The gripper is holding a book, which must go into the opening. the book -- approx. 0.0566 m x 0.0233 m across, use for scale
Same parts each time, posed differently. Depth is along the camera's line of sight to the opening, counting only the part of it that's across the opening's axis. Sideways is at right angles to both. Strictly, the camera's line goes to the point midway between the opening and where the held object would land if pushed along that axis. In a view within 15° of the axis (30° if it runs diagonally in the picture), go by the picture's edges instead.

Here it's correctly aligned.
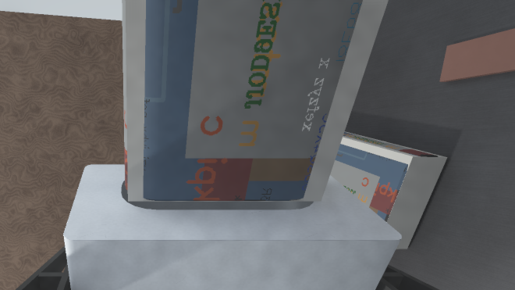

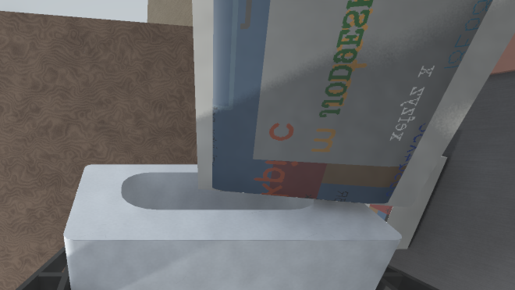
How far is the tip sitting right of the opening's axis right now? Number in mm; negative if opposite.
+21.9
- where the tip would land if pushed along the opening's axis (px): [288, 188]

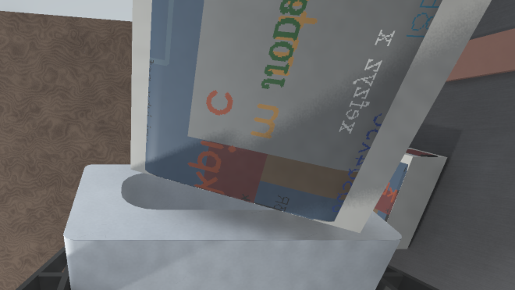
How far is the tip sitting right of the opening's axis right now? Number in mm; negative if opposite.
+6.4
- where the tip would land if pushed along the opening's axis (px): [233, 210]

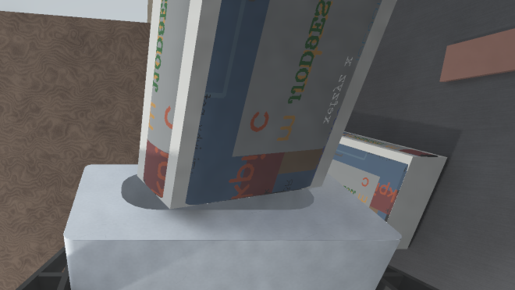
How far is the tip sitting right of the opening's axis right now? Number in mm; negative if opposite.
+4.3
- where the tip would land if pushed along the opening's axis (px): [228, 188]

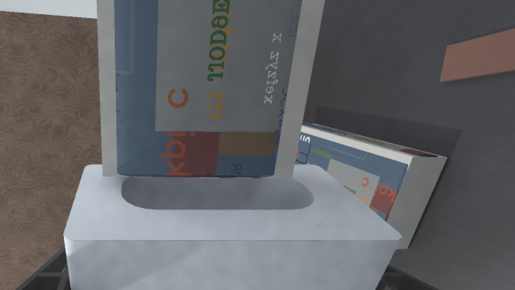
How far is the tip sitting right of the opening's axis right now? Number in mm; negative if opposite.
-8.3
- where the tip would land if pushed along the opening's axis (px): [189, 181]

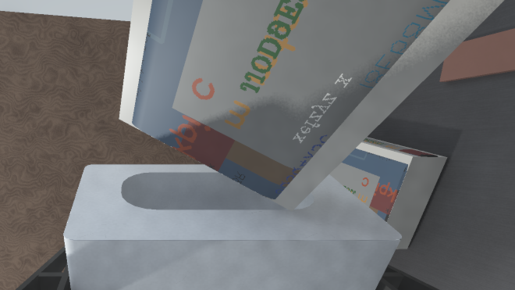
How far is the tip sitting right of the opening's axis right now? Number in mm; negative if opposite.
-2.1
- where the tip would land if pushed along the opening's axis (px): [208, 184]

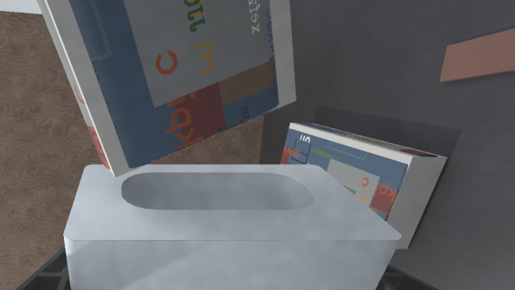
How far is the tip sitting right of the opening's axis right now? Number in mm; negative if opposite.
-9.3
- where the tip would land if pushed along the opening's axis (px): [185, 182]

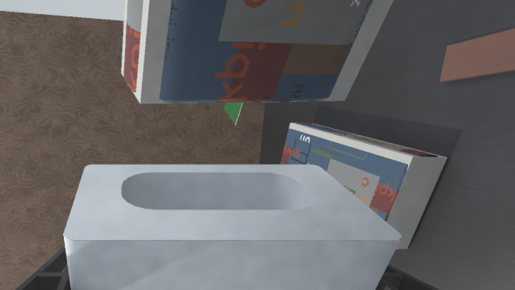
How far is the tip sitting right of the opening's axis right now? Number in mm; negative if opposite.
+0.1
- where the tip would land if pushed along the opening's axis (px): [214, 190]
